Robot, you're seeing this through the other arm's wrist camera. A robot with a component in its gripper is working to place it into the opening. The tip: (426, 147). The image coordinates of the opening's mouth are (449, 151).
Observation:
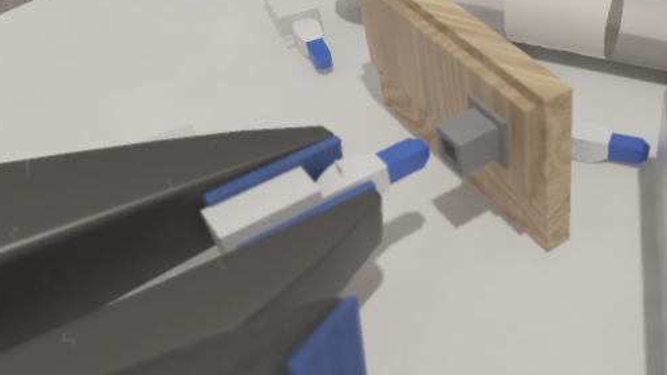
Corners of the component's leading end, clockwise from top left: (422, 139), (429, 146), (430, 155), (423, 149)
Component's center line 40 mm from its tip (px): (231, 243)
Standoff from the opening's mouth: 3.9 mm
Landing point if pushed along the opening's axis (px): (442, 139)

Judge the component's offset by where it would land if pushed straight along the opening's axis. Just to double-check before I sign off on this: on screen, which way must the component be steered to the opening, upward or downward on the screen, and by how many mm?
Downward, 2.7 mm

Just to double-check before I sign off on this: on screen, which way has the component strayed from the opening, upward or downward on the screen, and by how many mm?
Upward, 2.7 mm

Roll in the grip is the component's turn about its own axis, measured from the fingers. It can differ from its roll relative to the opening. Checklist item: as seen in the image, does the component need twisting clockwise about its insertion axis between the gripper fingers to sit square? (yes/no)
Yes

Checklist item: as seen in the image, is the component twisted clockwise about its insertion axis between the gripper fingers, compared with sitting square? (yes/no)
No
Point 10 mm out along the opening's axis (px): (406, 172)
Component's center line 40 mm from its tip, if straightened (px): (231, 243)

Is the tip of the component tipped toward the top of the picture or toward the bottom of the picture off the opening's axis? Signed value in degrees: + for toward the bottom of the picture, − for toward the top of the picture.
0
